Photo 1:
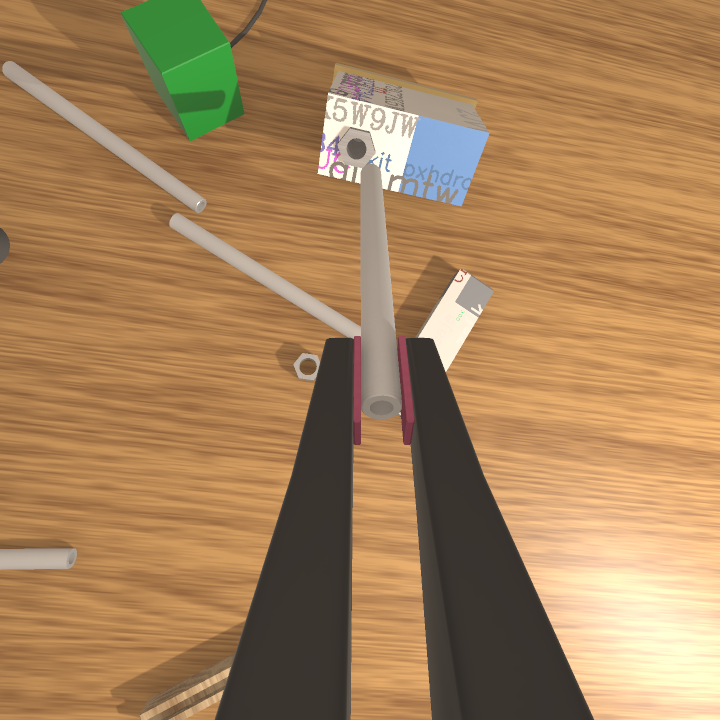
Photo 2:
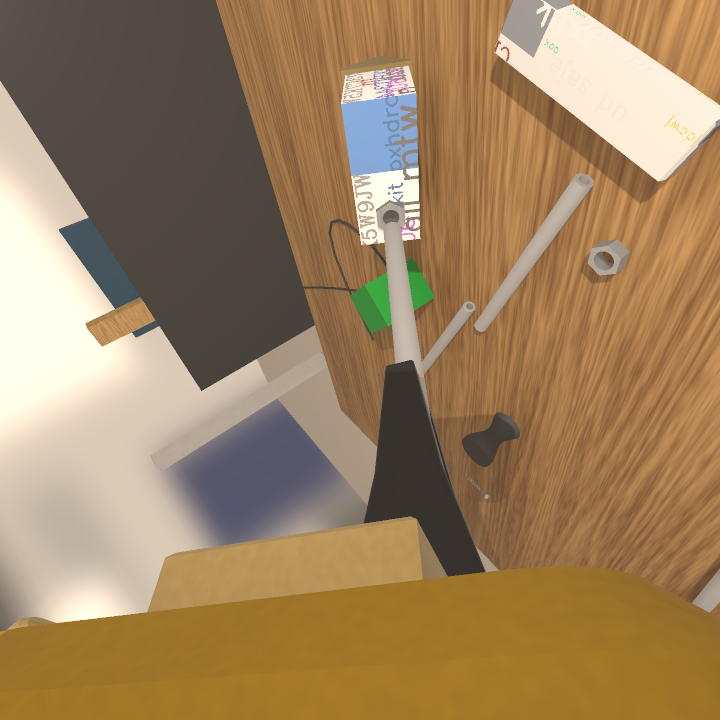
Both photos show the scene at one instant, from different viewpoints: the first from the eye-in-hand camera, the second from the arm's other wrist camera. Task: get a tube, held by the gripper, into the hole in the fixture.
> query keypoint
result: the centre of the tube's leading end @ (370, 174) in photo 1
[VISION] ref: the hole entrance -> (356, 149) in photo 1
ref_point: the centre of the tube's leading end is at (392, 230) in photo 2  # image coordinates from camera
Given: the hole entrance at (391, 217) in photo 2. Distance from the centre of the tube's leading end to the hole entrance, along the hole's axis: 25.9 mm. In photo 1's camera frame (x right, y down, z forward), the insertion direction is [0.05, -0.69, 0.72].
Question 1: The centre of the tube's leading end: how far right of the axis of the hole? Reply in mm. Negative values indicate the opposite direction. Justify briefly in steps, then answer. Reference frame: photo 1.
Tip at (370, 174), hole at (356, 149)
Gap along the axis ≈ 25.9 mm
Pushed straight in, it lands at (372, 153)
Its miss has a component of 16.4 px right
Scale that way ≈ 2.26 px/mm
Offset = 16.4 / 2.26 = 7.3 mm
Final answer: +7.3
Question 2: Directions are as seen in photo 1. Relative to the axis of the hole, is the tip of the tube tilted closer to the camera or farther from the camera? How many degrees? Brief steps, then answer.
Tip at (370, 174)
50 mm back along its center line: (373, 238)
If it were straight, that would be at (366, 233)
The difference has a component of 3.8 px farther from the camera
At about 2.98 px/mm, that's 3.8 / 2.98 = 1.3 mm
Its rear end leans asin(1.3 / 50) = 1° that way, so its tip points closer to the camera
Final answer: 1° closer
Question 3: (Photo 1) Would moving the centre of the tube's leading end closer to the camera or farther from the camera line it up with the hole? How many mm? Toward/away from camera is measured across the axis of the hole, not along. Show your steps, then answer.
Photo 1: tip at (370, 174), hole at (356, 149)
Photo 2: tip at (392, 230), hole at (391, 217)
Let g be the gap along the axis, d the offset away from photo 1's camera, and s the offset to the right in photo 1
s ≈ 7.2 mm
In photo 1 it looks 7.8 mm out along the axis: 0.29 g + 0.95 d - 0.06 s = 7.8
In photo 2 it looks 5.6 mm out along the axis: 0.47 g - 0.07 d - 0.88 s = 5.6
Solving: g = 25.5 mm, d = 0.9 mm
Final answer: 0.9 mm closer
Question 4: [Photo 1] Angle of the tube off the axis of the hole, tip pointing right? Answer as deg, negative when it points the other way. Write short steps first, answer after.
Tip at (370, 174)
50 mm back along its center line: (373, 238)
If it were straight, that would be at (366, 233)
The difference has a component of 8.2 px right
At about 3.2 px/mm, that's 8.2 / 3.2 = 2.6 mm
Its rear end leans asin(2.6 / 50) = 3° that way, so its tip points left
Final answer: -3
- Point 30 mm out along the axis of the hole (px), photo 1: (352, 173)
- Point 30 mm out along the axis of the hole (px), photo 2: (393, 248)
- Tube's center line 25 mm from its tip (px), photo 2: (395, 257)
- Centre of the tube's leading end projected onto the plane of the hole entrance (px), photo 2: (390, 204)
